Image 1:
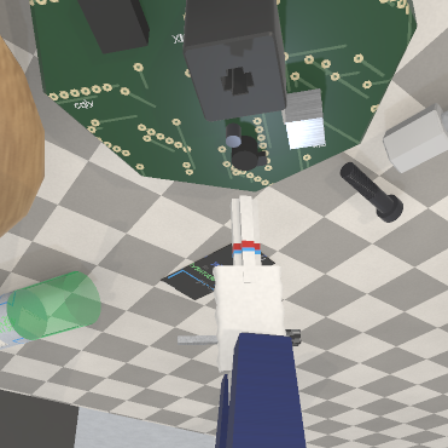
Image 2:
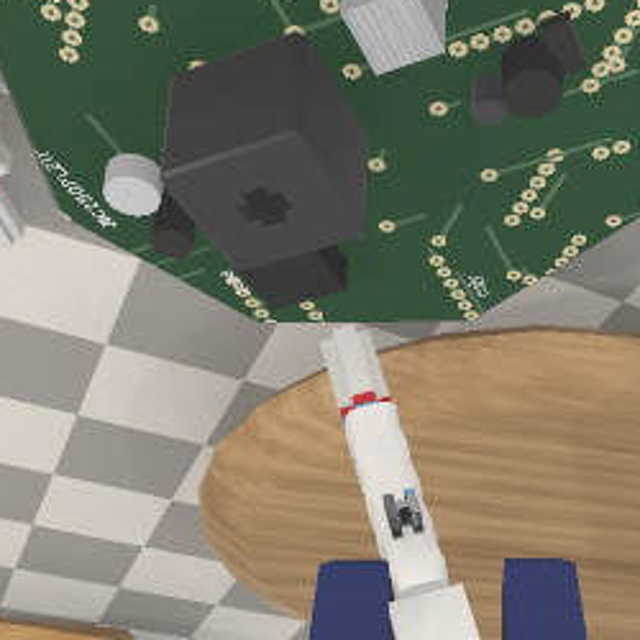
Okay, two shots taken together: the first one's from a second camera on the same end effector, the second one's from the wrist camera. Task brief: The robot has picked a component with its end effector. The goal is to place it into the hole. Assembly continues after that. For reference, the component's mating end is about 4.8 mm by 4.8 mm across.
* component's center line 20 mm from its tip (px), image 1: (249,307)
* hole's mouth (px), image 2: (265,208)
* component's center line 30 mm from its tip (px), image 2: (423,602)
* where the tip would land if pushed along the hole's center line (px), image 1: (243,124)
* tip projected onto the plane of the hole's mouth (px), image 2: (351,189)
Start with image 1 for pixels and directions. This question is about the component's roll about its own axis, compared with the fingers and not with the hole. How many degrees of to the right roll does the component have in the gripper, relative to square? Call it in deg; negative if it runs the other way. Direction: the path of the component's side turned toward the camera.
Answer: -3
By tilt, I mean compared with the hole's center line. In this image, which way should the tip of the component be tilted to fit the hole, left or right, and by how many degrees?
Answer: Right, 3 degrees
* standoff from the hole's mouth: 19.3 mm
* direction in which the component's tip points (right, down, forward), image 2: [-0.27, -0.83, 0.49]
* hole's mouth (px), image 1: (237,81)
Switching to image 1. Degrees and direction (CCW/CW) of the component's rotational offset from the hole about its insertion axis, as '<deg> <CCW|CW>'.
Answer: 20 CW
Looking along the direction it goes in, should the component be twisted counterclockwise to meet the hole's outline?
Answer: Yes.
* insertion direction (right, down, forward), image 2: [-0.01, -0.91, 0.42]
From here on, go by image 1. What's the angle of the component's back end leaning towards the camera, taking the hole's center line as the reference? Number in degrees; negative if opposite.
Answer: -15
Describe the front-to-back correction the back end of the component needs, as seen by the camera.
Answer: Leaning toward the camera
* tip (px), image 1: (243,201)
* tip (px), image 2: (345,342)
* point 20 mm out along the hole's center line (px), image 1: (237,165)
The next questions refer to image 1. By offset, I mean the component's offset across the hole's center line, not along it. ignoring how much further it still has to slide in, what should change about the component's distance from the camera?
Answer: make it closer
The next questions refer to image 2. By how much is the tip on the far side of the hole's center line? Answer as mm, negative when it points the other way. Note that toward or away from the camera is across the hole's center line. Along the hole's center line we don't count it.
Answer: -4.1
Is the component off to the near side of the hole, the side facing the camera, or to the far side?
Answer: near
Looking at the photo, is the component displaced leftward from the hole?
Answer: No
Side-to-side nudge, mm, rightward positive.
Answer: -8.7 mm
